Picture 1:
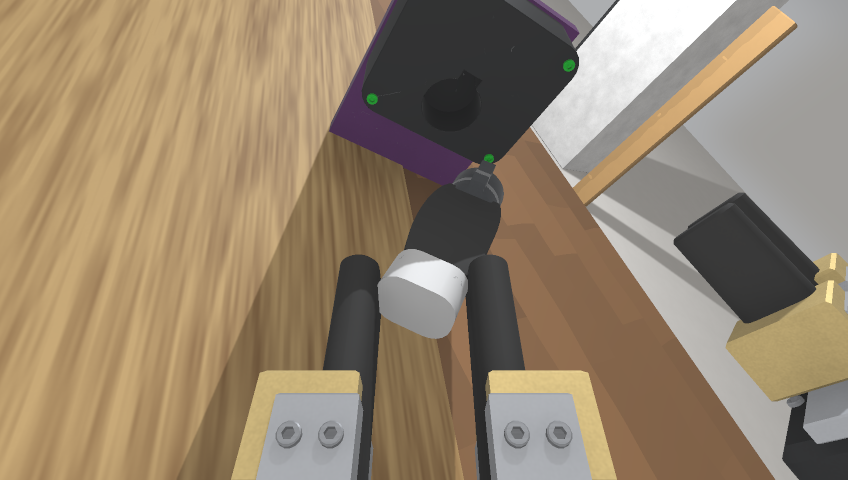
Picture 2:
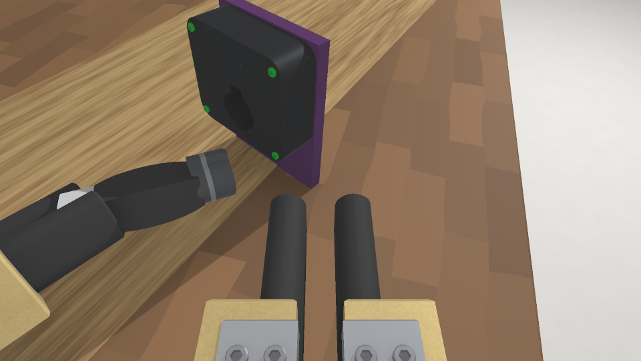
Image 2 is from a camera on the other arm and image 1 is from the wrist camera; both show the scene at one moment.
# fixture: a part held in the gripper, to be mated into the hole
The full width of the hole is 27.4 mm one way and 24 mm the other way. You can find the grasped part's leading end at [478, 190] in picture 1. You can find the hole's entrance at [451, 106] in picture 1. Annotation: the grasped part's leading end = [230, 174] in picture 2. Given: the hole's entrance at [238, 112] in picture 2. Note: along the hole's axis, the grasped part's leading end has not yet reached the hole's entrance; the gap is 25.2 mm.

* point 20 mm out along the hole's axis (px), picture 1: [453, 135]
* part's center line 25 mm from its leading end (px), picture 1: [462, 220]
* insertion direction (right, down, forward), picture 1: [0.00, -0.74, 0.68]
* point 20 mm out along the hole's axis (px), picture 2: [208, 129]
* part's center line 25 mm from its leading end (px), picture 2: [180, 187]
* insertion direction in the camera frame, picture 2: [0.66, -0.52, 0.54]
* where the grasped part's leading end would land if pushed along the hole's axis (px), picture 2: [266, 150]
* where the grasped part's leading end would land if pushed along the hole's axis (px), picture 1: [473, 153]
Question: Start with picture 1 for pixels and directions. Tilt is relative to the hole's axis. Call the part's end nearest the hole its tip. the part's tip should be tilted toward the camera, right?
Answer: yes
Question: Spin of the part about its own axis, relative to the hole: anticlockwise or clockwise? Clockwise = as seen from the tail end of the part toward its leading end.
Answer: anticlockwise
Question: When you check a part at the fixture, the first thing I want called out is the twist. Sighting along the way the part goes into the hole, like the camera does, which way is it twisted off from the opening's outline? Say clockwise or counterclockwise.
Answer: counterclockwise
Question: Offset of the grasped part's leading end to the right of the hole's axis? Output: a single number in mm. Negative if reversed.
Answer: +7
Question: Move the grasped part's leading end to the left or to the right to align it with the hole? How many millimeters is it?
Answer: left, 7 mm
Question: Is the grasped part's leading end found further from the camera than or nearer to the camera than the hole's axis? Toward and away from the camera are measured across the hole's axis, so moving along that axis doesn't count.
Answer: further
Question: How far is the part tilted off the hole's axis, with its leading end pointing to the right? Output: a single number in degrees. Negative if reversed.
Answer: +17
